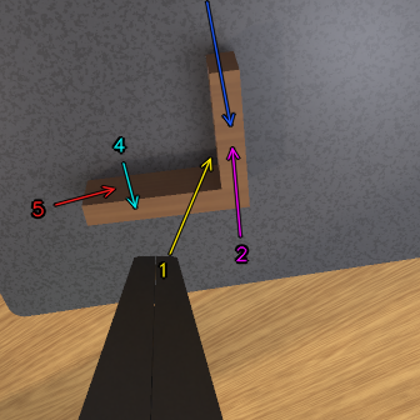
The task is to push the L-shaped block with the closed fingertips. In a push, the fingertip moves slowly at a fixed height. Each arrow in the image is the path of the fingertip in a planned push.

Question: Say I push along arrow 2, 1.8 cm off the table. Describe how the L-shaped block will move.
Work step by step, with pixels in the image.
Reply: The push goes from [240, 236] to [232, 148].
In the image, it goes mostly up.
The center of mass is at [190, 164]. Projected to the push's height, it's at [191, 170].
The push's line passes right of the center of mass.
Pushing up, right of the center of mass, turns it counterclockwise.
Answer: It slides, and turns counterclockwise by about 30° (seen from above).
